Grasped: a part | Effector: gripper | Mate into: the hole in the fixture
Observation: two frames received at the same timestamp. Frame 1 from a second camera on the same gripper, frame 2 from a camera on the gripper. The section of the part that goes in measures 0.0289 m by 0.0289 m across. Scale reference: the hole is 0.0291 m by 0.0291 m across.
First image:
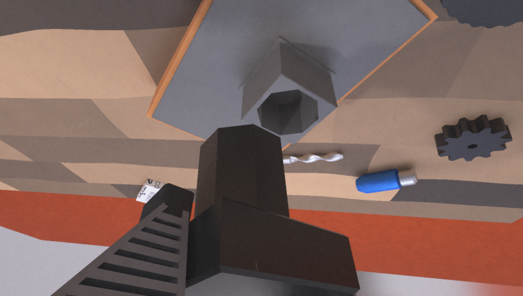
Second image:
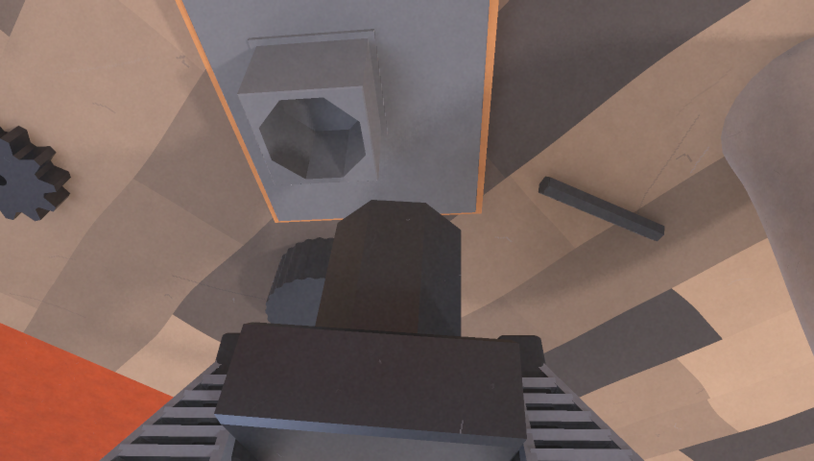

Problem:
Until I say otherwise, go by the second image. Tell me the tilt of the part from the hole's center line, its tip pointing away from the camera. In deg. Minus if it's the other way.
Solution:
-1
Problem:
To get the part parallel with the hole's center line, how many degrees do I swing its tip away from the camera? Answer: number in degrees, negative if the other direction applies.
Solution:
1
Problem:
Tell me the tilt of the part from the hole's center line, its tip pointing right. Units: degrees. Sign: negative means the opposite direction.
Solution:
4
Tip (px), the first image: (242, 150)
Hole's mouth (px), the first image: (288, 114)
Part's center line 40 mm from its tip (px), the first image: (244, 257)
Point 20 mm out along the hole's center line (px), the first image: (290, 145)
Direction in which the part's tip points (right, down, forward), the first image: [-0.05, -0.81, 0.59]
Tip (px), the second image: (399, 239)
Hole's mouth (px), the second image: (313, 141)
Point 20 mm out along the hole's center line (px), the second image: (303, 190)
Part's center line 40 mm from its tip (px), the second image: (382, 403)
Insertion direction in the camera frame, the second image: [0.01, -0.78, 0.62]
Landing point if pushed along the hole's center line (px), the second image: (401, 143)
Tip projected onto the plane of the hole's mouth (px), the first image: (246, 87)
